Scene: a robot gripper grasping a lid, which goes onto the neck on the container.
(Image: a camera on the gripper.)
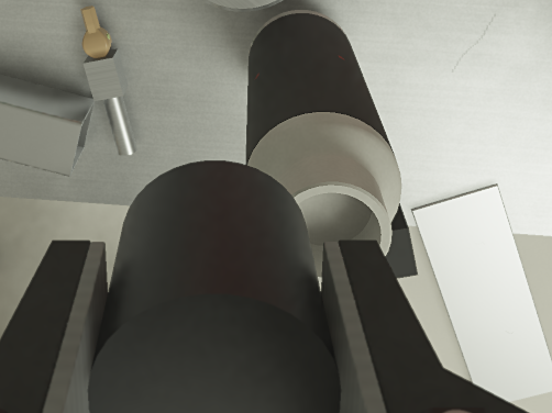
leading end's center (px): (214, 242)
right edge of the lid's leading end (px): (307, 236)
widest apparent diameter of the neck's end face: 117 px
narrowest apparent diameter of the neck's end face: 99 px

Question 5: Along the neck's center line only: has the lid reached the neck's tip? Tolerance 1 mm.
no
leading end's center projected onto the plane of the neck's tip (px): (222, 162)

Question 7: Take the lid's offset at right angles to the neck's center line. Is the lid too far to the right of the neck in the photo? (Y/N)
N

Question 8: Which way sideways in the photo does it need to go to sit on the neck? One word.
right

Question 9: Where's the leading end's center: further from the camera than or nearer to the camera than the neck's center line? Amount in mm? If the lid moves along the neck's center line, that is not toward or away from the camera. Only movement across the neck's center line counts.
nearer, 16.7 mm

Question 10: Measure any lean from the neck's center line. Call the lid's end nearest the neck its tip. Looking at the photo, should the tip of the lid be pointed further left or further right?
It should be pointed further right.

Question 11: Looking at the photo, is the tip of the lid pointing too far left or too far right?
It's pointing too far left.
